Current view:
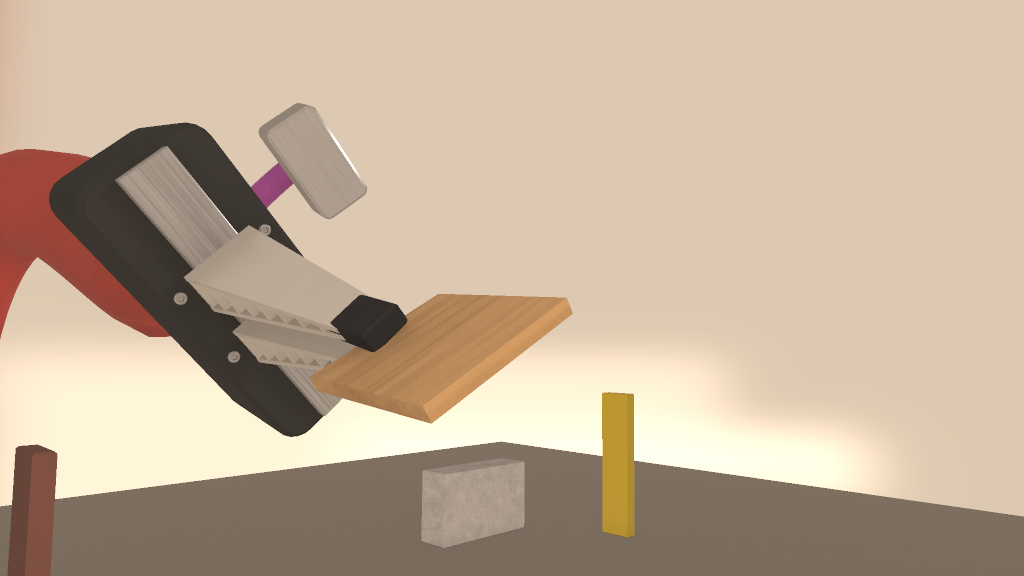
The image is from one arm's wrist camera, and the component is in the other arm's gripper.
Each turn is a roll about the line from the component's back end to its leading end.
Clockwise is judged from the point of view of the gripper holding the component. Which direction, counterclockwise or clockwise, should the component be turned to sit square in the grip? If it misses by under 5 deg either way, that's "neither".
Clockwise
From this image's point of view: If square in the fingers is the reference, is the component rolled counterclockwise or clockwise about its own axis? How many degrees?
Clockwise, 13 deg
